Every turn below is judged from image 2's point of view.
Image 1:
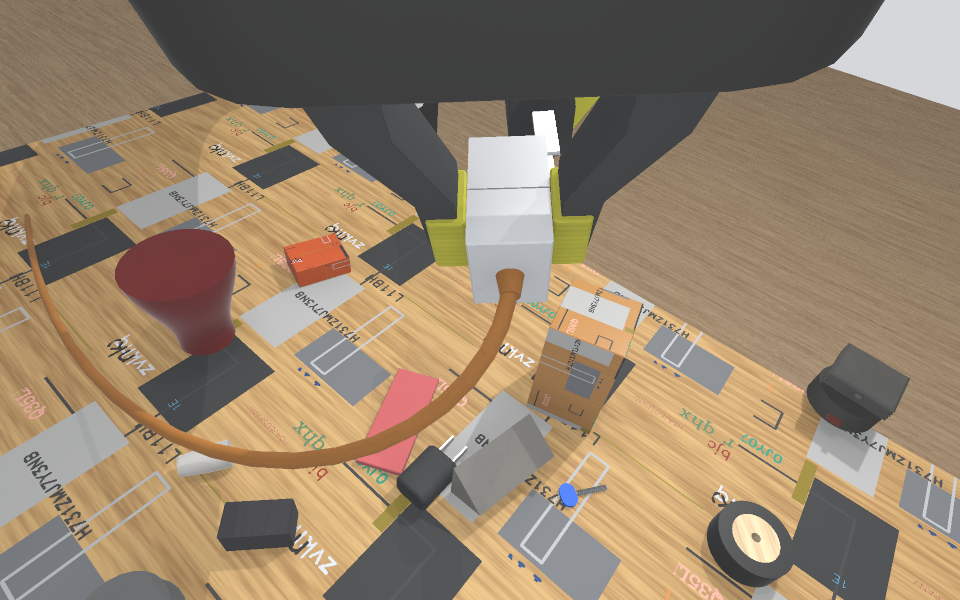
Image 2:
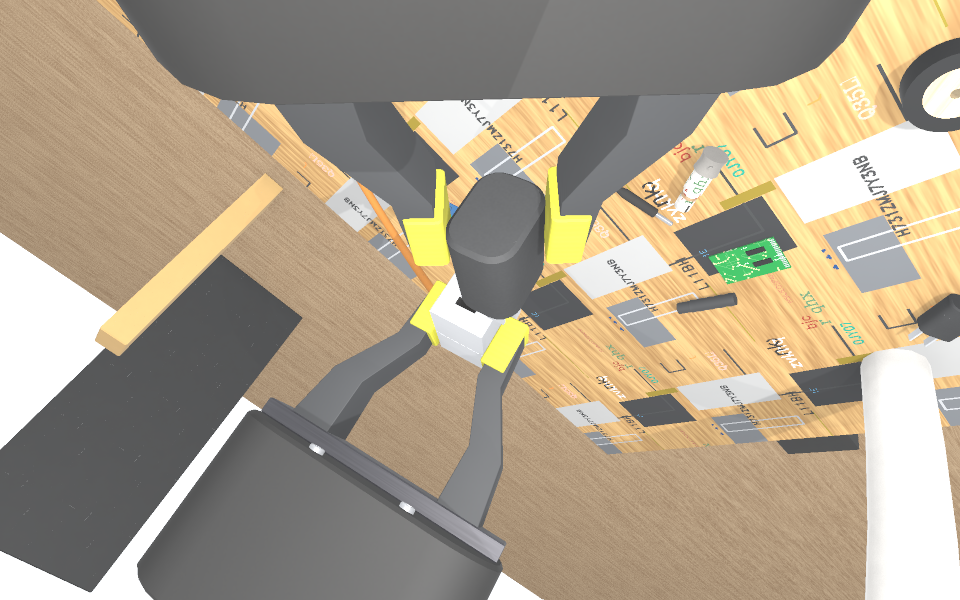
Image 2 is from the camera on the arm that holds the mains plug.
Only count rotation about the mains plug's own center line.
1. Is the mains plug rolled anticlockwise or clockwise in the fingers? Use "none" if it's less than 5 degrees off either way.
clockwise
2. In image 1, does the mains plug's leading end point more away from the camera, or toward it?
toward
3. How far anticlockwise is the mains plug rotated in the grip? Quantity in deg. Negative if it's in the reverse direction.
-30
